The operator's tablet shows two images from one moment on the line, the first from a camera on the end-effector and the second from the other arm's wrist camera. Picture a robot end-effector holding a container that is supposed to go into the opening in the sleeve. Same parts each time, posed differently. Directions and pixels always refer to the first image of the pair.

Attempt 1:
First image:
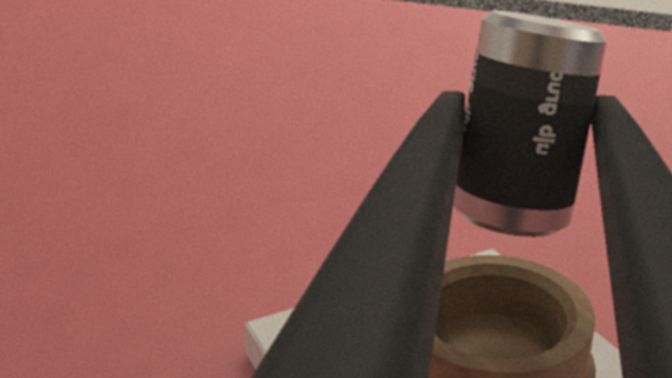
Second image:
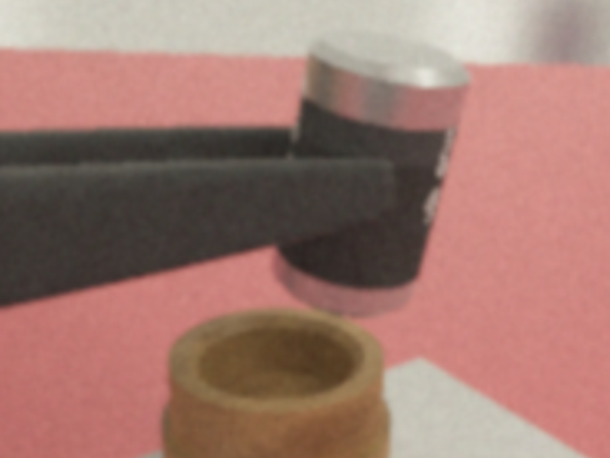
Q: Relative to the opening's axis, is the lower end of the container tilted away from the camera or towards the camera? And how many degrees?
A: 10 degrees towards
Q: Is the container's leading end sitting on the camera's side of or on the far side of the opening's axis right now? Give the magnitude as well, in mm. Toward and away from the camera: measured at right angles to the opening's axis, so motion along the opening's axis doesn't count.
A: 12.7 mm to the far side
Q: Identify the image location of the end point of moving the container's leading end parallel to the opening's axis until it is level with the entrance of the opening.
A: (503, 275)
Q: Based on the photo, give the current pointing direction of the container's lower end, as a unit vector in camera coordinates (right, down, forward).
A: [-0.18, 0.97, 0.18]

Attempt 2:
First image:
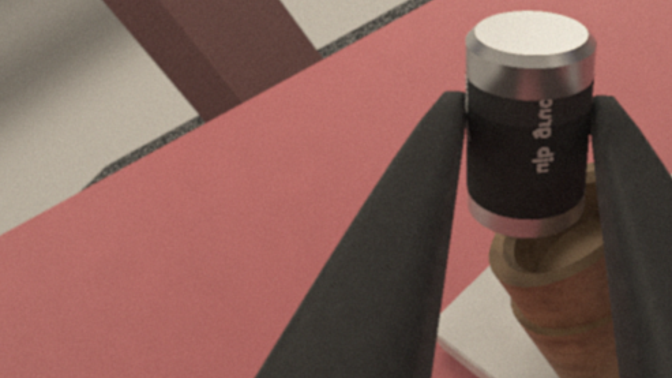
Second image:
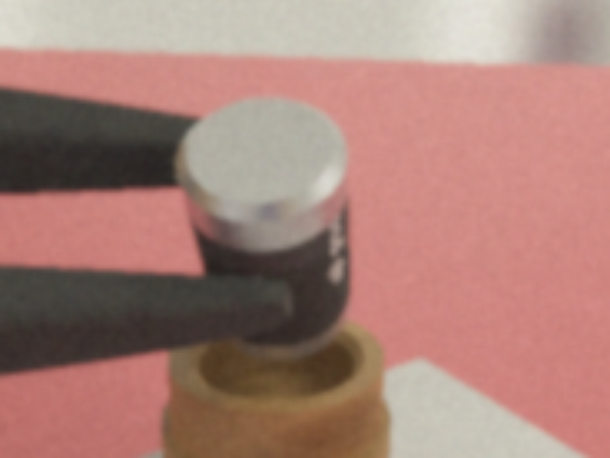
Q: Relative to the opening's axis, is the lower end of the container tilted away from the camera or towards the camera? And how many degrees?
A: 12 degrees away
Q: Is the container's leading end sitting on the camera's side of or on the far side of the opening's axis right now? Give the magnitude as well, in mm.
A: 2.9 mm to the far side
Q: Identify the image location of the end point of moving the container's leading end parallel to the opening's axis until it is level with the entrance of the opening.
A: (539, 229)
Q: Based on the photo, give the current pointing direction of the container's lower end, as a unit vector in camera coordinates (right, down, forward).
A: [-0.03, 0.88, 0.48]

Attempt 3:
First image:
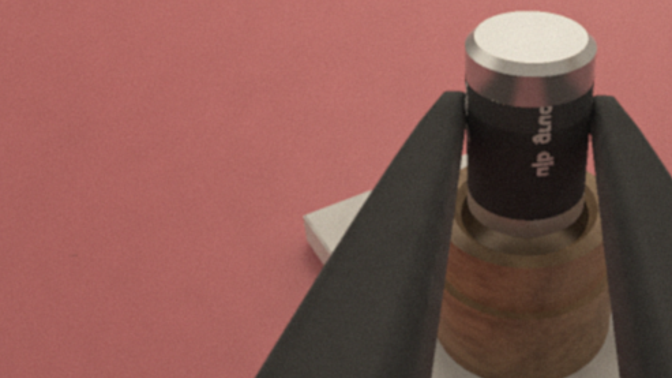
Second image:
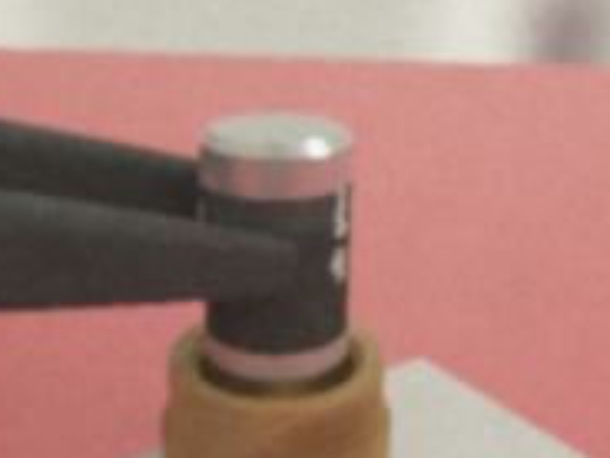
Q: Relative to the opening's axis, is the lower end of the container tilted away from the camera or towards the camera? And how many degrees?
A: 0 degrees
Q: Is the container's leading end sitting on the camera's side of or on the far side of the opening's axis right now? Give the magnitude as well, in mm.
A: 0.0 mm
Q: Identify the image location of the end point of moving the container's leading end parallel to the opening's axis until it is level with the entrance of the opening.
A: (525, 205)
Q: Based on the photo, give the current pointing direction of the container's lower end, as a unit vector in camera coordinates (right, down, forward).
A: [-0.02, 0.85, 0.53]

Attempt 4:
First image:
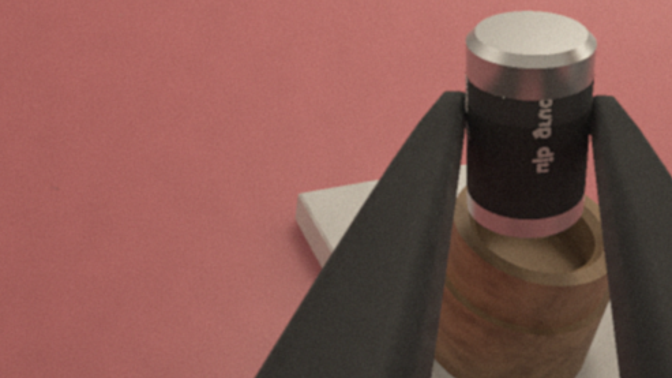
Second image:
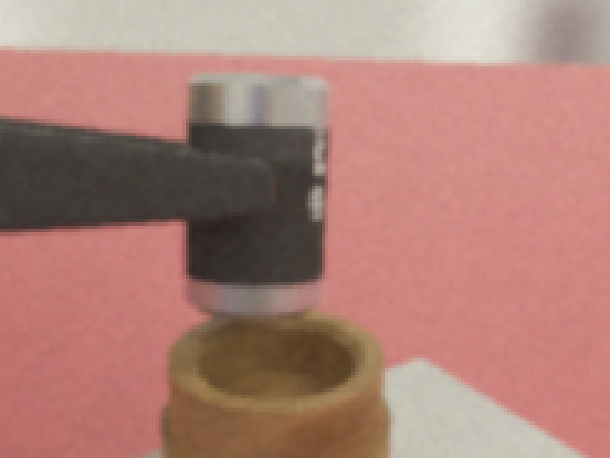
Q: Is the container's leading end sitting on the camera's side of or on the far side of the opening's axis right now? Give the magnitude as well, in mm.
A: 5.8 mm to the camera's side
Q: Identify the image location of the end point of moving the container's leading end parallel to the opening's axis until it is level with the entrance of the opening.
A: (517, 232)
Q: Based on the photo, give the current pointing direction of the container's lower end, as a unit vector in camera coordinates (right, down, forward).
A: [-0.03, 0.88, 0.48]
